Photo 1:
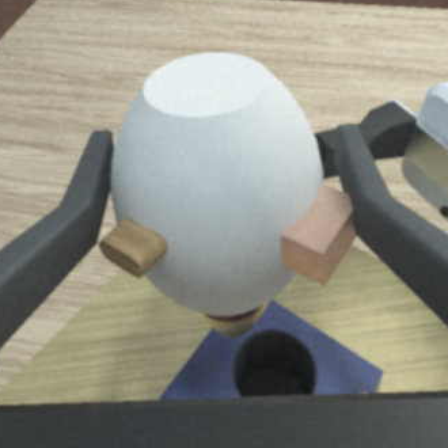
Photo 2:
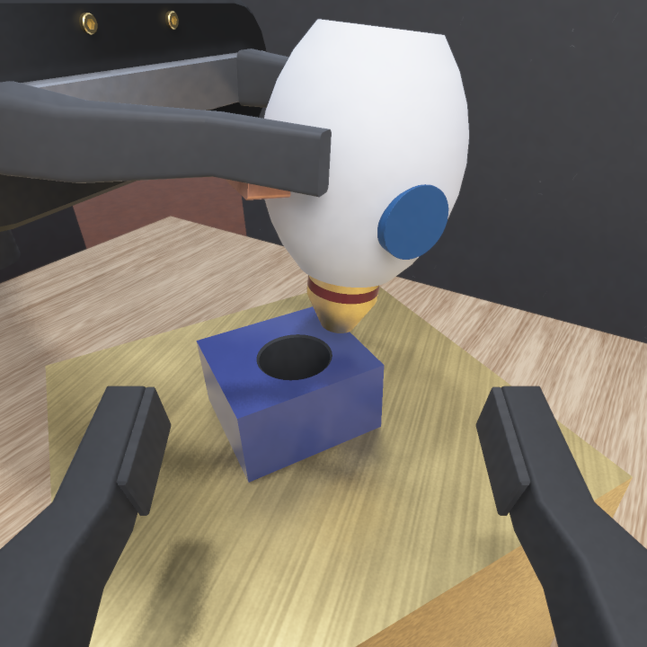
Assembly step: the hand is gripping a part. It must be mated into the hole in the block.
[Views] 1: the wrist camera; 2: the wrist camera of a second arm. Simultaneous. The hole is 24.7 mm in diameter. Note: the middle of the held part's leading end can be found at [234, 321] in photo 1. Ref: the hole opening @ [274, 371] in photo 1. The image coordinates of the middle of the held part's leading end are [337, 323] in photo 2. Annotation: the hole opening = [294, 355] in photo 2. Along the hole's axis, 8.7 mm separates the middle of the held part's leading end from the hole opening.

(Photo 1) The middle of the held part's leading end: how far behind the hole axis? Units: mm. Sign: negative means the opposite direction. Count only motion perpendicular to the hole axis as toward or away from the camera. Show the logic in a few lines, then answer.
Photo 1: tip at [234, 321], hole at [274, 371]
Photo 2: tip at [337, 323], hole at [294, 355]
Let g be the gap along the axis, d the offset away from photo 1's camera, and s the offset to the right in photo 1
s ≈ -12.9 mm
In photo 1 it looks 12.1 mm out along the axis: 0.45 g + 0.89 d + 0.06 s = 12.1
In photo 2 it looks 9.8 mm out along the axis: 0.8 g - 0.35 d - 0.49 s = 9.8
Solving: g = 8.7 mm, d = 10.0 mm
Answer: 10.0
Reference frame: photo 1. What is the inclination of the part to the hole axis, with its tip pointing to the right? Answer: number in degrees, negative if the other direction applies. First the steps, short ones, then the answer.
Tip at [234, 321]
50 mm back along its center line: [219, 198]
If it were straight, that would be at [232, 214]
The difference has a component of 14.2 px to the left
At about 3.62 px/mm, that's 14.2 / 3.62 = 3.9 mm
Its top leans asin(3.9 / 50) = 4° that way, so its tip points to the right
Answer: 4
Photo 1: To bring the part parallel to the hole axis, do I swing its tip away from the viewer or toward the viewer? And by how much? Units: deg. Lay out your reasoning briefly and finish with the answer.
If it were straight, the part would be seen about 31° from end-on
It's seen about 38° from end-on
Its top leans 38 - 31 = 7° away from the viewer, so its tip points toward the viewer
Answer: Away, 7°
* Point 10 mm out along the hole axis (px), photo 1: [275, 353]
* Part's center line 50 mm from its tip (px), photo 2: [358, 179]
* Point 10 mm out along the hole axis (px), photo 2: [292, 332]
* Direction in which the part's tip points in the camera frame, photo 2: [-0.11, 0.84, 0.53]
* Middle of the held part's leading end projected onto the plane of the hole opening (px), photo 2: [337, 344]
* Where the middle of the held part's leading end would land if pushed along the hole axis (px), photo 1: [234, 336]
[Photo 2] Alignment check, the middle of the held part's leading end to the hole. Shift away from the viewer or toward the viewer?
Toward
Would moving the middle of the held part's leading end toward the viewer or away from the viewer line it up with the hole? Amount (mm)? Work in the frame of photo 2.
Toward, 5.5 mm
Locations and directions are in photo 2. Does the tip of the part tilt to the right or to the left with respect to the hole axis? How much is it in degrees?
Left, 8°
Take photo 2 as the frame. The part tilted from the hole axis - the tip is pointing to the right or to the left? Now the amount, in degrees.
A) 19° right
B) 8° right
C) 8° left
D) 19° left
C
